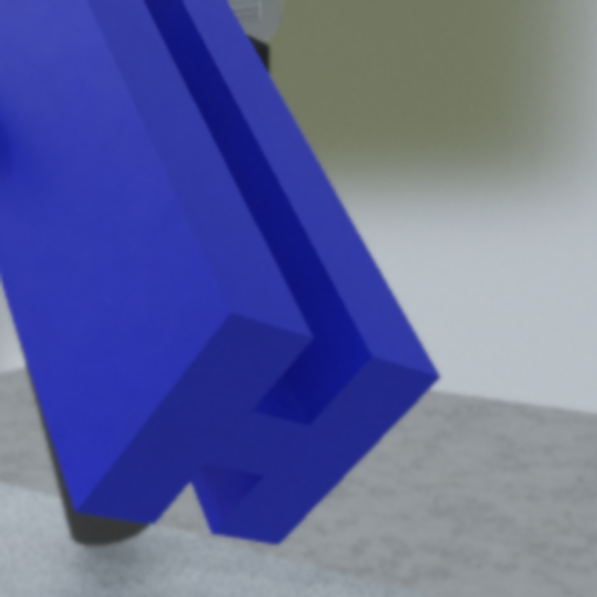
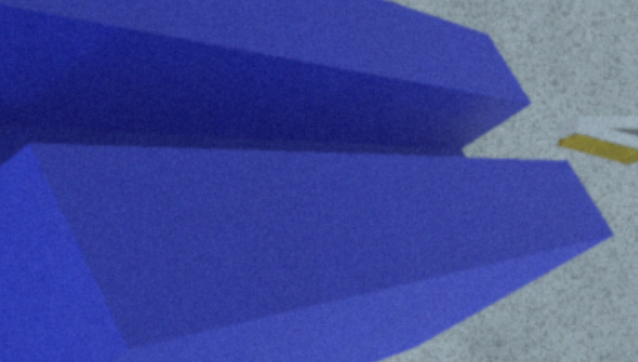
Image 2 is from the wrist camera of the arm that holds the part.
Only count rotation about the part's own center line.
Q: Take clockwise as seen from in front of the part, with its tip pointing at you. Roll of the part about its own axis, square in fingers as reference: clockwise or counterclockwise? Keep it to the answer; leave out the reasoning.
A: Clockwise
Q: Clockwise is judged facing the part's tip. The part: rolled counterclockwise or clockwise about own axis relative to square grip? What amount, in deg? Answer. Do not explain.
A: 30° clockwise
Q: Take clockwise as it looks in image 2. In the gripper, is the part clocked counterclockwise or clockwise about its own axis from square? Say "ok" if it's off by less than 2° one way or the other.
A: Counterclockwise
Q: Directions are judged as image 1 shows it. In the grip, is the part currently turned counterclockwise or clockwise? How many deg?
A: 30° clockwise
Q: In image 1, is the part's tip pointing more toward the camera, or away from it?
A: Toward
